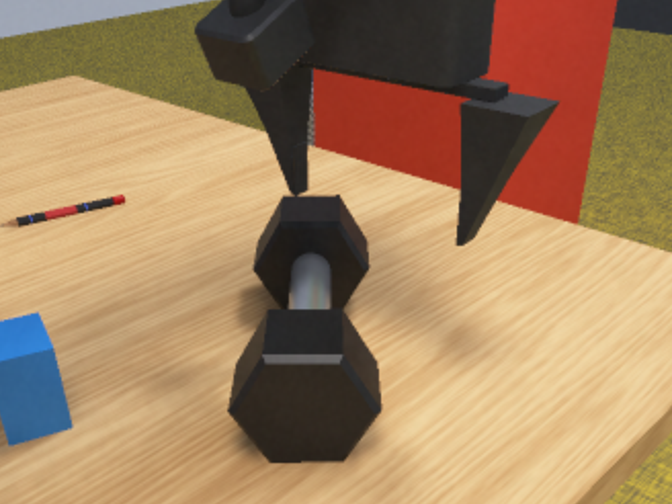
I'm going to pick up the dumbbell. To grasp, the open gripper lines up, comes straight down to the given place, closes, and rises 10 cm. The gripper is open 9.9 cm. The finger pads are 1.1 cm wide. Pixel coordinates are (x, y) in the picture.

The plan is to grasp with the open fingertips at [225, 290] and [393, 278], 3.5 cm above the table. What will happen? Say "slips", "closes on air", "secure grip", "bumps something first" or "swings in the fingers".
slips
